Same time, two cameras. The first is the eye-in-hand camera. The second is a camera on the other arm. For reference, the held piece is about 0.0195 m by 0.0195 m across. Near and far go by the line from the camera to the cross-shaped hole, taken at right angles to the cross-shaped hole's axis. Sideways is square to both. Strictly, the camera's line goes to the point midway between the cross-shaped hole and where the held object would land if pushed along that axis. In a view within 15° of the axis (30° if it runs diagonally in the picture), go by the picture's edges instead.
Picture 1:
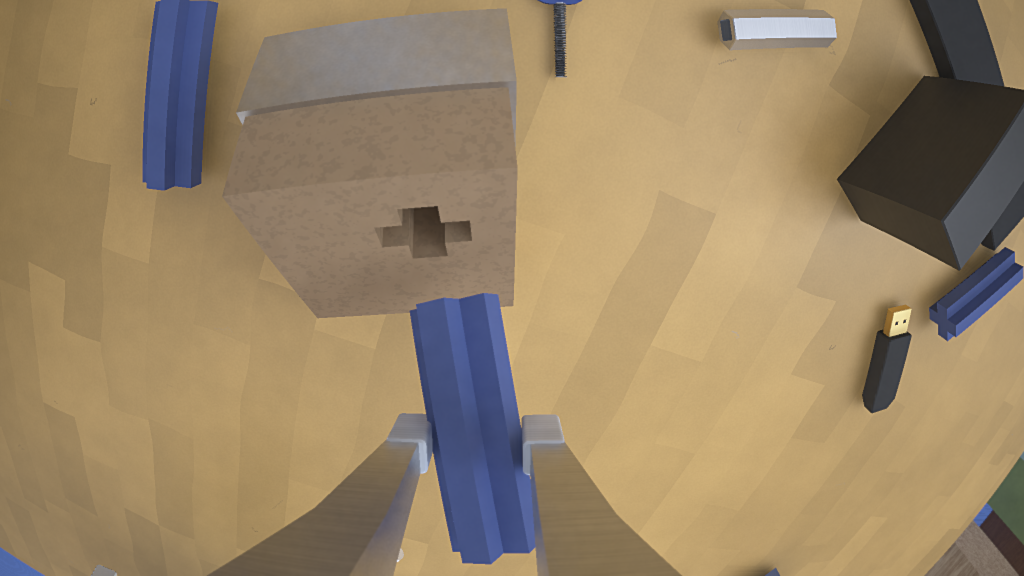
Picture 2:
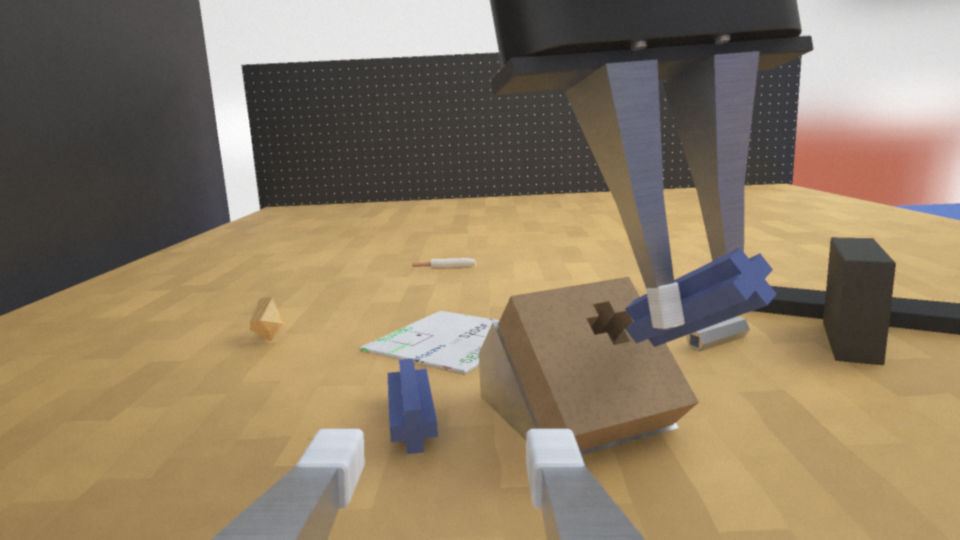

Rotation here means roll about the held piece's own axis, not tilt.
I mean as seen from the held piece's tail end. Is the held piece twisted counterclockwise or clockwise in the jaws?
Counterclockwise
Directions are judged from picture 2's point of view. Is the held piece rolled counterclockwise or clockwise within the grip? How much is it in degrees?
Counterclockwise, 25°
